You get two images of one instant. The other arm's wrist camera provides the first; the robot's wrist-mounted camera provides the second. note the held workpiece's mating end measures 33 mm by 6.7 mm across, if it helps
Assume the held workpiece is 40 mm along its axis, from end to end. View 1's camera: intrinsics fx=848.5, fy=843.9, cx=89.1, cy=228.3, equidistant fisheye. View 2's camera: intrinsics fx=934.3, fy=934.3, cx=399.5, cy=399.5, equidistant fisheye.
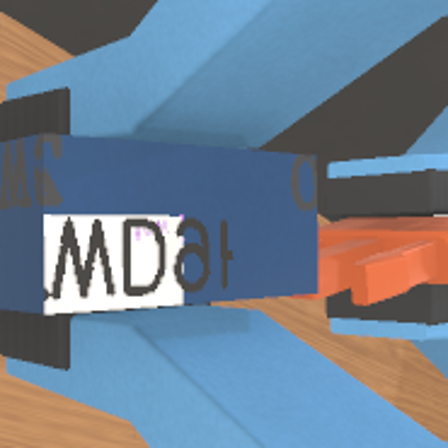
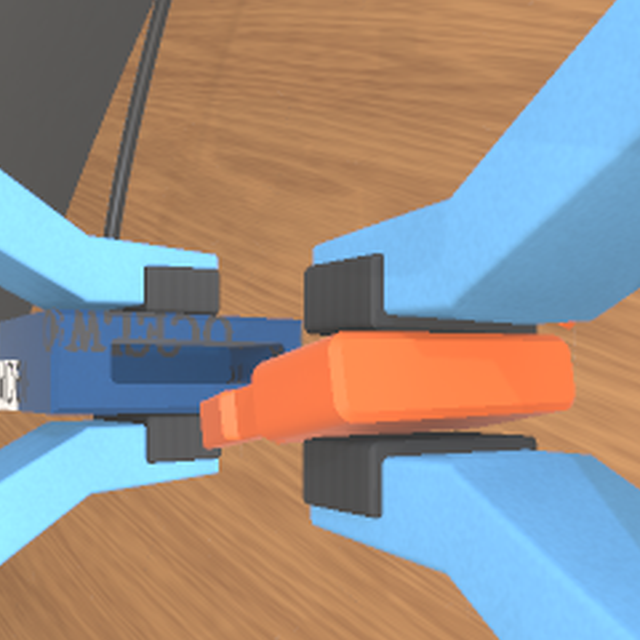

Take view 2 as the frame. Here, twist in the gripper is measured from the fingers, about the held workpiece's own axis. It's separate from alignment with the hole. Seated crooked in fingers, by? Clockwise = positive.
-2°

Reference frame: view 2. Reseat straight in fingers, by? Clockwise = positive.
+2°

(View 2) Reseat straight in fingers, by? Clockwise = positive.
+2°

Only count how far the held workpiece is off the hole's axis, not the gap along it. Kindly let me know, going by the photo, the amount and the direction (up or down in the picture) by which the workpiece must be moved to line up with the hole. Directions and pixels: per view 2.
Up, 9.2 mm

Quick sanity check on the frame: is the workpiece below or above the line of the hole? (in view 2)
Below

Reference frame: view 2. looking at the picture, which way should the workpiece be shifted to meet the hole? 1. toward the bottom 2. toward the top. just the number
2

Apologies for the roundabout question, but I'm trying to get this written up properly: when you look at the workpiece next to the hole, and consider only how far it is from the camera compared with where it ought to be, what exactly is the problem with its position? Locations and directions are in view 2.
It's too far from the camera

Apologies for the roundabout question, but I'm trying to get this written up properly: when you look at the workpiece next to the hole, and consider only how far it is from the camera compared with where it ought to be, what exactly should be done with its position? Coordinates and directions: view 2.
Move it closer to the camera

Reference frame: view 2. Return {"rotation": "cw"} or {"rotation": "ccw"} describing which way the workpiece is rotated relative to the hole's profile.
{"rotation": "ccw"}

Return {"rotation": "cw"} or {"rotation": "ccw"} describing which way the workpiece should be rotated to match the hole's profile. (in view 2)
{"rotation": "cw"}

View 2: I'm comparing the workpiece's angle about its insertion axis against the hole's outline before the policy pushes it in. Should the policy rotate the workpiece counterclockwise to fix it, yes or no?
No.

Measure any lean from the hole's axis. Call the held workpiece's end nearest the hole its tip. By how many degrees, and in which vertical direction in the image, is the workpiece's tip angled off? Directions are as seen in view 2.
10° down
